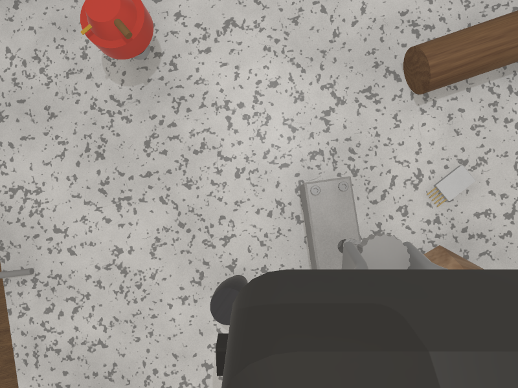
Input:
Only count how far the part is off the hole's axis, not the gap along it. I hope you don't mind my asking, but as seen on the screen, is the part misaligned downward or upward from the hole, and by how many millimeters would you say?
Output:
Upward, 2.3 mm

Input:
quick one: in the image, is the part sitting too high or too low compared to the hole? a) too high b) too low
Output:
a

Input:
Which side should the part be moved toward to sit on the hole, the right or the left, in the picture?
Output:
right

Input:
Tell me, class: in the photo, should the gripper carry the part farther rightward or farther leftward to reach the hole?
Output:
It should carry it farther rightward.

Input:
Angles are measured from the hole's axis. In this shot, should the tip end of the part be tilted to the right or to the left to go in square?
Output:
It should be tilted to the right.
